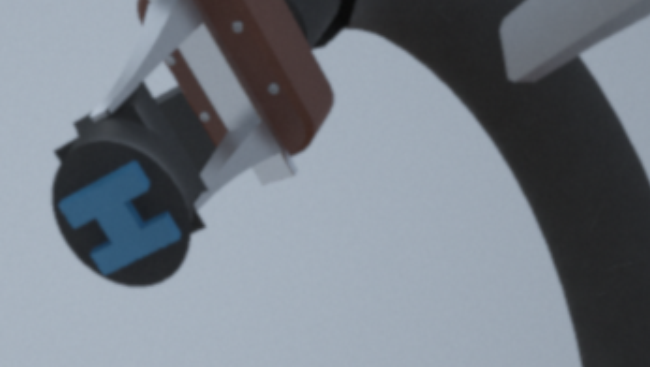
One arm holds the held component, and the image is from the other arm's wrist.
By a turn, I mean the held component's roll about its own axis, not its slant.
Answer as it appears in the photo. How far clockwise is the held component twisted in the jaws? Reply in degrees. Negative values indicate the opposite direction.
1
